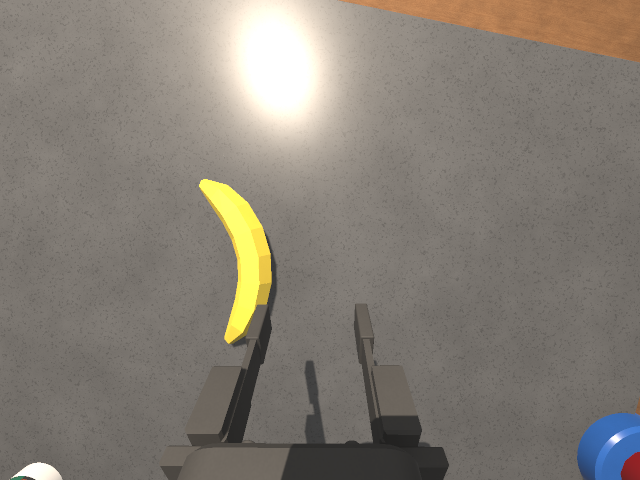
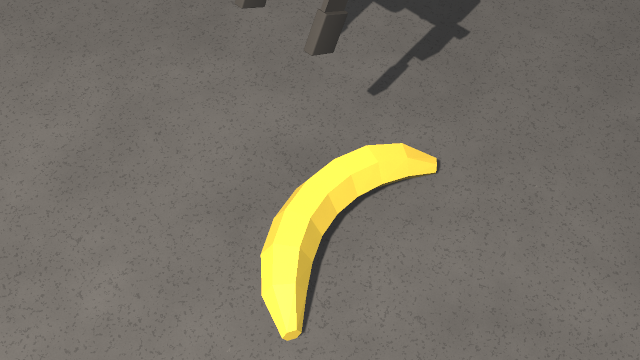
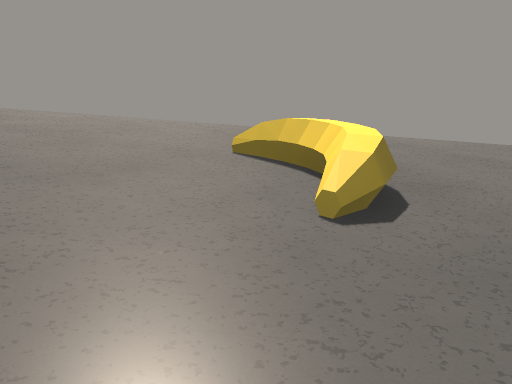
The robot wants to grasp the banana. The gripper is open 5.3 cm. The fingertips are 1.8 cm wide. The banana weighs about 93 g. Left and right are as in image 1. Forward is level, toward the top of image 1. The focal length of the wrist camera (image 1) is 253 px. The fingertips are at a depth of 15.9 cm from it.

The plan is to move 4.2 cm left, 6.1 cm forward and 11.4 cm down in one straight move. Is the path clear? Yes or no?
No

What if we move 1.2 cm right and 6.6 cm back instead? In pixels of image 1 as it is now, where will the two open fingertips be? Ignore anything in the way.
[289, 420] and [373, 420]

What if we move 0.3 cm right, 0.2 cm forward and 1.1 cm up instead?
[270, 319] and [361, 318]

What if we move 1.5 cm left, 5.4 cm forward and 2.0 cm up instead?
[235, 231] and [331, 229]

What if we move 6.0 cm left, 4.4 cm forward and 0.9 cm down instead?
[183, 246] and [262, 245]

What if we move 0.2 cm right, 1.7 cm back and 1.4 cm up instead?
[268, 354] and [359, 354]

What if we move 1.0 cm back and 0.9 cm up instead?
[267, 338] and [355, 338]

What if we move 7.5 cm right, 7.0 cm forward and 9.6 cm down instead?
[365, 215] and [419, 214]

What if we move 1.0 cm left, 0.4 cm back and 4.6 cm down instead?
[271, 302] and [336, 302]
